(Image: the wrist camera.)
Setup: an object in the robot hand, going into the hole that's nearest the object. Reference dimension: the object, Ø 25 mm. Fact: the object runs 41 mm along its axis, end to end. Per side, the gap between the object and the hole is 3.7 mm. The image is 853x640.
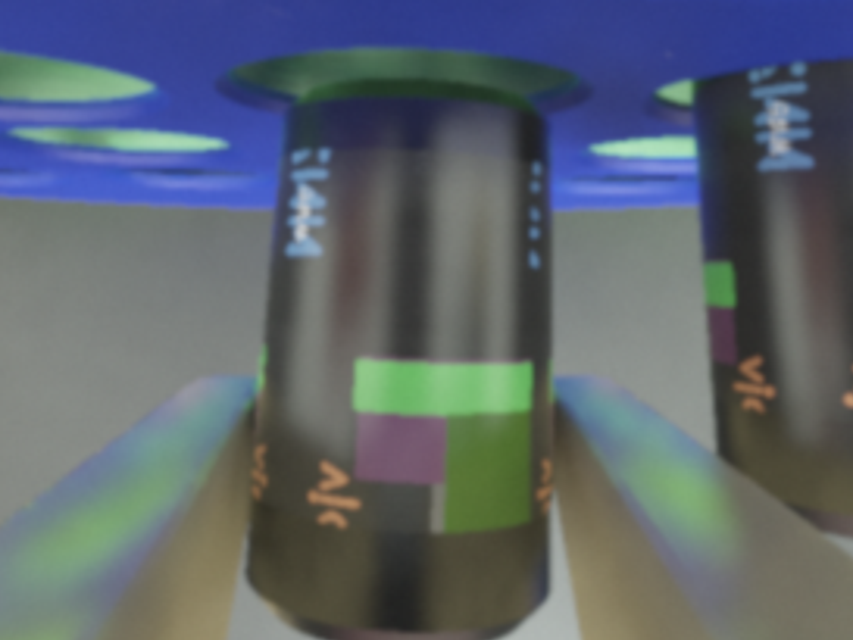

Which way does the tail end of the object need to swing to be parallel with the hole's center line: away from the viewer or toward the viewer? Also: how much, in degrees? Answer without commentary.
0°
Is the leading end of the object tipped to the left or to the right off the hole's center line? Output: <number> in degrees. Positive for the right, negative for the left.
2
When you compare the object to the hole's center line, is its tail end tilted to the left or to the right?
Left
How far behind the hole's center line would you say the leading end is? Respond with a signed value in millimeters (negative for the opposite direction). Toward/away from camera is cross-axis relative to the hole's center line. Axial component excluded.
1
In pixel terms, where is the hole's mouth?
(403, 95)
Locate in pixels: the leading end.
(418, 102)
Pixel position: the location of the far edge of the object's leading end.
(417, 121)
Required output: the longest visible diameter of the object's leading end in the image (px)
225 px
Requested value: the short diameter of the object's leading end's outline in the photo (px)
43 px
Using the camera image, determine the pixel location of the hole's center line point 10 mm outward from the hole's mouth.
(401, 204)
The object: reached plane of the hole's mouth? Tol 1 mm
Yes
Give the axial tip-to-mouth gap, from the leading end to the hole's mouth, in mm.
0 mm
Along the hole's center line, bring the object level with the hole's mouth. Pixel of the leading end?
(418, 97)
